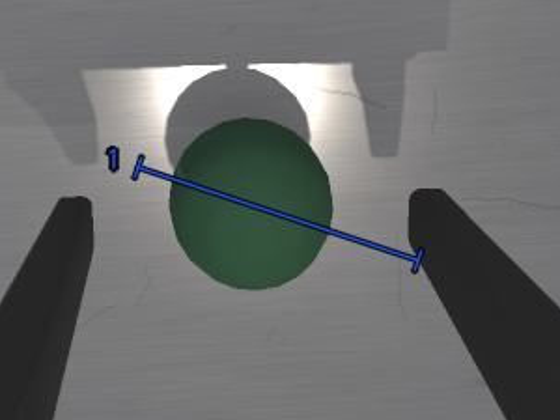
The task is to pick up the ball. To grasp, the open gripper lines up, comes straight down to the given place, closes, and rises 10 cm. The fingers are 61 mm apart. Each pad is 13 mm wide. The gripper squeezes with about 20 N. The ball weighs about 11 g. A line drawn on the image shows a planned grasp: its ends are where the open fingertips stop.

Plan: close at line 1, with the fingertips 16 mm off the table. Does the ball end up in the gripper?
Yes.
